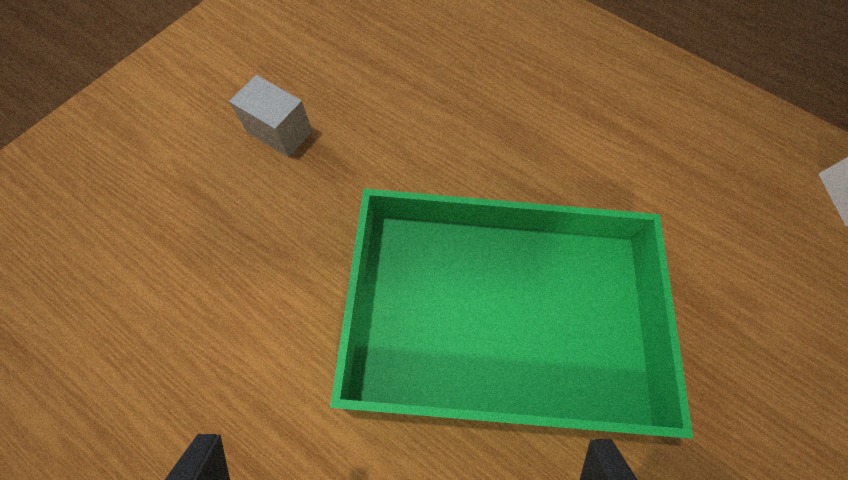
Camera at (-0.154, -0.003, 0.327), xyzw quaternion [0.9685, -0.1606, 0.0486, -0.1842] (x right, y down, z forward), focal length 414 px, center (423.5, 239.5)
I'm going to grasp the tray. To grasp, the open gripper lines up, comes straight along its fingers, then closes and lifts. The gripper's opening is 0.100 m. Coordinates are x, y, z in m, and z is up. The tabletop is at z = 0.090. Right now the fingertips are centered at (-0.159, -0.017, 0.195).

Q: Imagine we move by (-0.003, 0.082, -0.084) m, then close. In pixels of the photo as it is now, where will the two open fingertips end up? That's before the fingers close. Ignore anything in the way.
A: (260, 281) and (447, 285)

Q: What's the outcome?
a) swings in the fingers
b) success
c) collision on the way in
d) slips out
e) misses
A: b

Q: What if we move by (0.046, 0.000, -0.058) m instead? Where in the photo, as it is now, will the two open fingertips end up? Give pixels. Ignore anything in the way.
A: (393, 404) and (625, 408)
